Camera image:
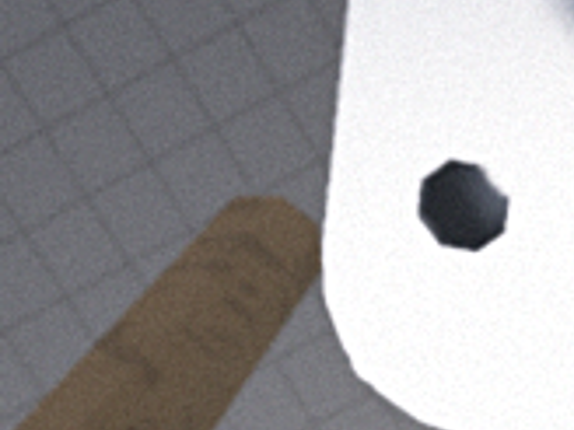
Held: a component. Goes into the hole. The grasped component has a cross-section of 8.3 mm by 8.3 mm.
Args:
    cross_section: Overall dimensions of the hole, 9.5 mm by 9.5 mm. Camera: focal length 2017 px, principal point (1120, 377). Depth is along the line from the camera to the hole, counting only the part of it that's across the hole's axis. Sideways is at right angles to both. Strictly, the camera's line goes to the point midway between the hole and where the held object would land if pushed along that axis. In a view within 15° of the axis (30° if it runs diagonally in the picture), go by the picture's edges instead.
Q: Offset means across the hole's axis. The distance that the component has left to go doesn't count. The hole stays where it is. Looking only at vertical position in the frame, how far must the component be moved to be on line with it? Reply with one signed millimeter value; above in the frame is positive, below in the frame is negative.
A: -3.3 mm
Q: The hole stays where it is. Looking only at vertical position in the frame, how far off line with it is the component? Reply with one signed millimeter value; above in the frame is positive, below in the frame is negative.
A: +3.3 mm
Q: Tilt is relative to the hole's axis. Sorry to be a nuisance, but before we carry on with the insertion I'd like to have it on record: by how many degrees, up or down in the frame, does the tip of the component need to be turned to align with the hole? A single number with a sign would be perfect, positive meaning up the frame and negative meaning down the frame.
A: -10°
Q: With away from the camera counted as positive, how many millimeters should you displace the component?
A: 1.3 mm
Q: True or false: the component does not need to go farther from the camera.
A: False
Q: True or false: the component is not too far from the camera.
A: True
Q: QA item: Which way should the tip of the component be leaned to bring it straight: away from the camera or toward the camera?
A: The tip should be leaned 8° toward the camera.
